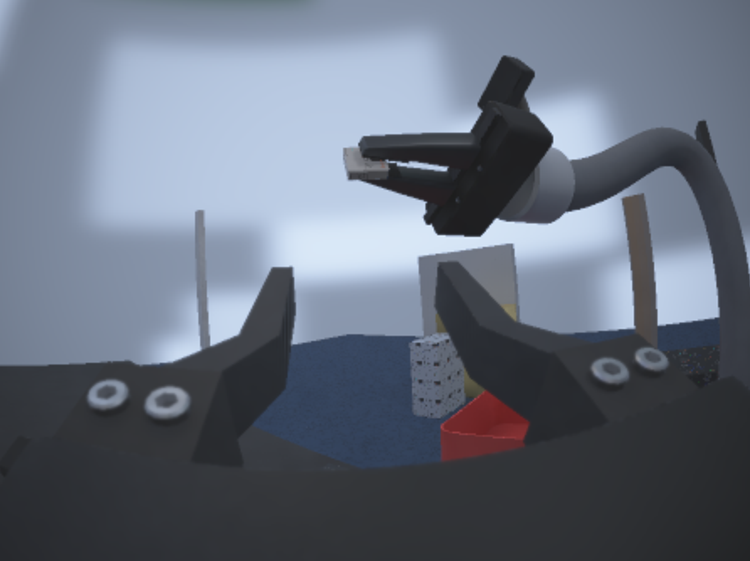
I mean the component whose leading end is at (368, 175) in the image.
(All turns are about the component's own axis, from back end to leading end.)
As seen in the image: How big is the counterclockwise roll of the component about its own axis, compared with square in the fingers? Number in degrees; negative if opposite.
14

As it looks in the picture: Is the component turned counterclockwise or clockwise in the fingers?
Counterclockwise

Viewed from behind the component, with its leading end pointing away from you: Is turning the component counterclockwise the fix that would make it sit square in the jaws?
Yes

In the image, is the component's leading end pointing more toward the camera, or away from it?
Toward
